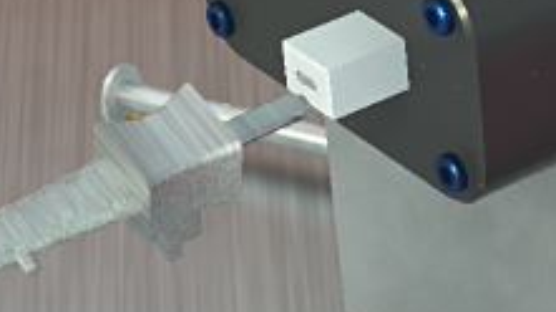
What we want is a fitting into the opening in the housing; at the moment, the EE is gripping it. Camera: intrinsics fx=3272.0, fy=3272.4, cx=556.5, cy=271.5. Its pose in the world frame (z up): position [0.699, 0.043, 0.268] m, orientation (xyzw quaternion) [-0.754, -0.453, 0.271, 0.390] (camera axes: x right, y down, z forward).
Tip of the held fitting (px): (306, 101)
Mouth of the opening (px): (305, 81)
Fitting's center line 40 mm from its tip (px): (19, 231)
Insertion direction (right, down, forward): [0.79, -0.37, 0.48]
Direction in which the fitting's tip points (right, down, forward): [0.80, -0.40, 0.44]

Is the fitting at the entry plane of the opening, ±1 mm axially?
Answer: Yes
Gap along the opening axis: 0.2 mm
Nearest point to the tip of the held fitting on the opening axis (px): (304, 82)
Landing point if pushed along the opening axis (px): (308, 100)
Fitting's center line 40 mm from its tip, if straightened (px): (19, 219)

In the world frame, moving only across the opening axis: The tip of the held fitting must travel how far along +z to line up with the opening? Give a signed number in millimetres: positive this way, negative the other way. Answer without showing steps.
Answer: 2.7

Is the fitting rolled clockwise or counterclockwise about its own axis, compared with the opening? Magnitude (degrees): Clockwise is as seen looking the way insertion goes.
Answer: Hard to tell from this view: somewhere between 23° clockwise and 11° counterclockwise. A closer look or another angle would help.

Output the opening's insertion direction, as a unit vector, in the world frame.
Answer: [-0.19, 0.98, 0.00]

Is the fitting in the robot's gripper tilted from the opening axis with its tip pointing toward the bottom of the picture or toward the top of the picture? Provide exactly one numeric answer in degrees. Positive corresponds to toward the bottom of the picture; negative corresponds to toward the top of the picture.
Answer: -2

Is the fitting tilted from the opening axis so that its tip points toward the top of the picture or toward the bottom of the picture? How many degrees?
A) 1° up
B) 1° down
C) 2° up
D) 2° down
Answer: C

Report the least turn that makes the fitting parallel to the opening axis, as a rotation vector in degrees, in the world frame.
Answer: [-3, -1, 1]

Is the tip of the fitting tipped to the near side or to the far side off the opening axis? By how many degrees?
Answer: Near side, 3°

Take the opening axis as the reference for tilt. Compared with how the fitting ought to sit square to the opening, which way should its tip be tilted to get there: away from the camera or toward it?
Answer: Away from the camera

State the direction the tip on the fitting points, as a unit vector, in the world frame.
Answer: [-0.17, 0.98, 0.05]

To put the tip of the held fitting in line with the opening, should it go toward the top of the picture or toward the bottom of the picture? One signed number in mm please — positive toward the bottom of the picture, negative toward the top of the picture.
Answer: -2.3
